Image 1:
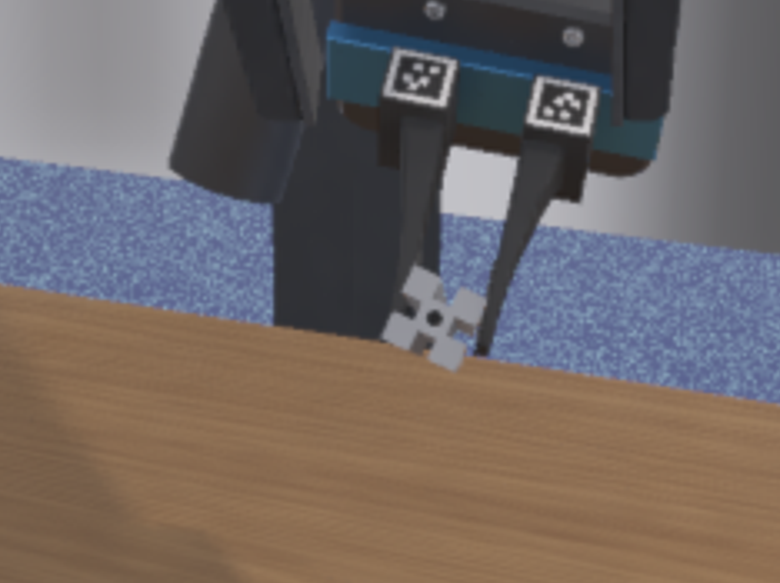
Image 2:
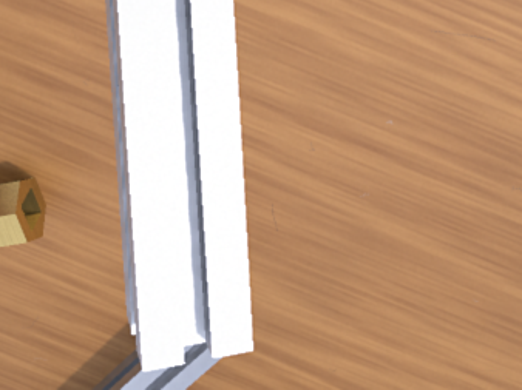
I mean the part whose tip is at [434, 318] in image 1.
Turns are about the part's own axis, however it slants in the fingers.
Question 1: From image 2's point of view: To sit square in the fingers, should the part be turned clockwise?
Yes

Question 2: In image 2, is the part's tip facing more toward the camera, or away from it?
Away

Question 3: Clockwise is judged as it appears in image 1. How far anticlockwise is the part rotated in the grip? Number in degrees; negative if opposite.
-14
